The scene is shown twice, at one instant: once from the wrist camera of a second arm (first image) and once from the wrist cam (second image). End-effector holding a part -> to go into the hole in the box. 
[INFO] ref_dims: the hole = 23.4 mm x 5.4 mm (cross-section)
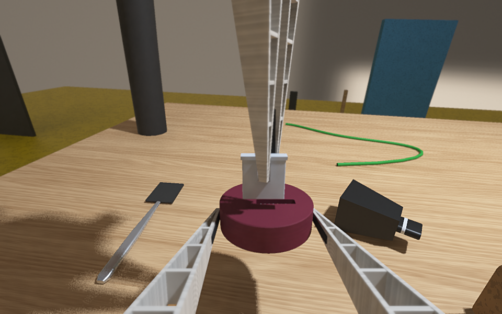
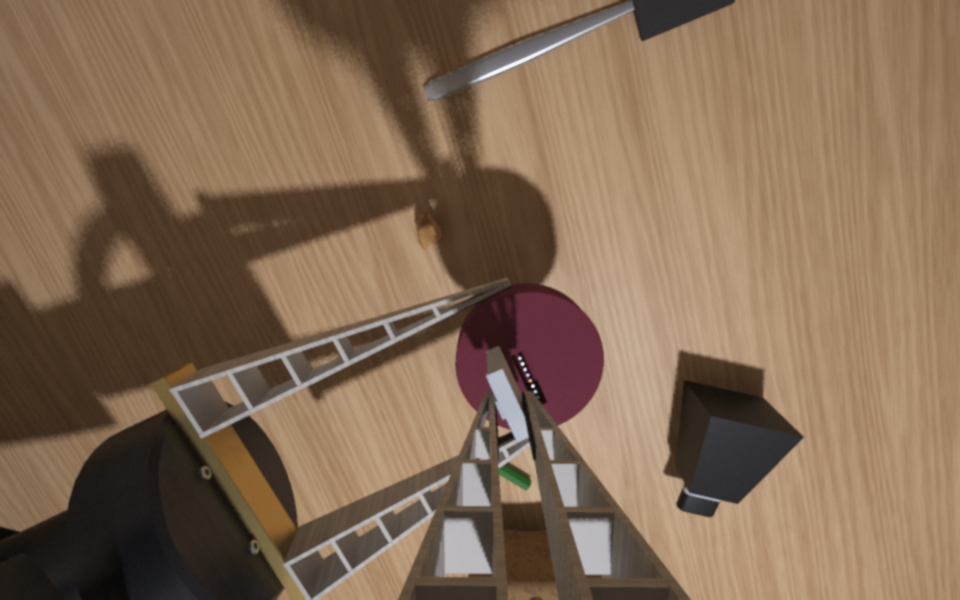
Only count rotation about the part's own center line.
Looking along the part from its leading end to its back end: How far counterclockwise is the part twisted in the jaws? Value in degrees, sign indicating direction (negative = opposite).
-24
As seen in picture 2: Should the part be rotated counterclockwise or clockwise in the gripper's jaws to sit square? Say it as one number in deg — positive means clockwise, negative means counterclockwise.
24
